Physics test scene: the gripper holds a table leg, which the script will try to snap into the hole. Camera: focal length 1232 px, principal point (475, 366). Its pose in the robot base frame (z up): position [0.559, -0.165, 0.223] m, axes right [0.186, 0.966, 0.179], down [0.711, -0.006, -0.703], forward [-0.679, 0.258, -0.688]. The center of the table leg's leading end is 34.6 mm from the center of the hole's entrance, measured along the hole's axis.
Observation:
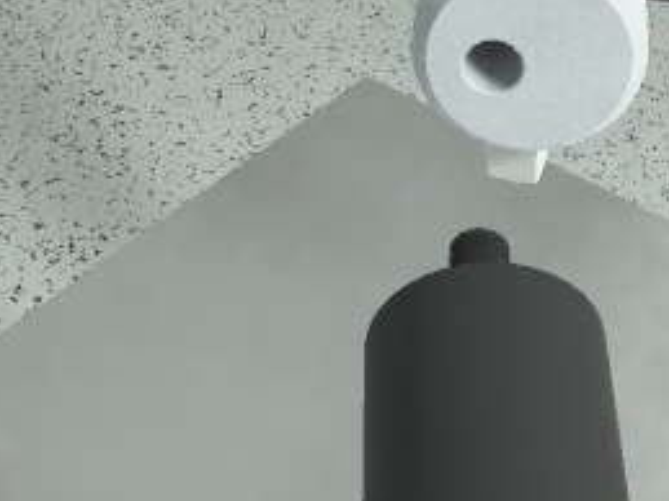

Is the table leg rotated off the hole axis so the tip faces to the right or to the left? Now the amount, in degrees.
5.8 deg left

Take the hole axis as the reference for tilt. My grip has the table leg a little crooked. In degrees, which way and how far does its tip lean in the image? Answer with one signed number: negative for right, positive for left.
5.8°

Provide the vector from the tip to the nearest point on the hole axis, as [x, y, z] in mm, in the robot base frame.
[0.1, -0.8, 4.5]

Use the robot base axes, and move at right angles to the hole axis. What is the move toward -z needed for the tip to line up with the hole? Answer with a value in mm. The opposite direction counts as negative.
-4

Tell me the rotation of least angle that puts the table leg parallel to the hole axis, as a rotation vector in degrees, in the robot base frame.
[0, 1, -6]

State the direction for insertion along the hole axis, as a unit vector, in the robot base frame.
[-0.97, 0.24, 0.05]

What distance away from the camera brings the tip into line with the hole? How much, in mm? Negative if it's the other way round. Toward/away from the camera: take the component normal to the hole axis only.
-5

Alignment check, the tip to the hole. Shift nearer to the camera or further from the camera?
nearer
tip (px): (478, 249)
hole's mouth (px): (492, 67)
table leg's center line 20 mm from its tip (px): (485, 362)
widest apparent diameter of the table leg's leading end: 59 px
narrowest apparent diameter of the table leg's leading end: 44 px
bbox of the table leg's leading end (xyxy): [449, 226, 508, 271]
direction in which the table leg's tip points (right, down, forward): [-0.04, -0.73, 0.68]
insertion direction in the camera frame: [0.06, -0.73, 0.68]
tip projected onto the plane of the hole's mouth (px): (492, 94)
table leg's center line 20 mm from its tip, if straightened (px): (468, 361)
